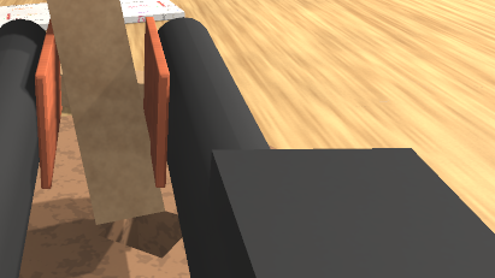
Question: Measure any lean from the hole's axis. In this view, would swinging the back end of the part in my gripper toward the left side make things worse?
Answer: Yes

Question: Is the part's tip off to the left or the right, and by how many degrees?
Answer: The right, 10.0°

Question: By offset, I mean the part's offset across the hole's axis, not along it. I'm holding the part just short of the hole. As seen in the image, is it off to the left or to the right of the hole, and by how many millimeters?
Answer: To the left, 4 mm

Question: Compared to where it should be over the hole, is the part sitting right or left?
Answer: left

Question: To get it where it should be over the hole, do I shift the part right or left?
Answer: right

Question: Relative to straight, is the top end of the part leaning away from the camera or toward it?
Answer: It leans 15.6 degrees away from the camera.
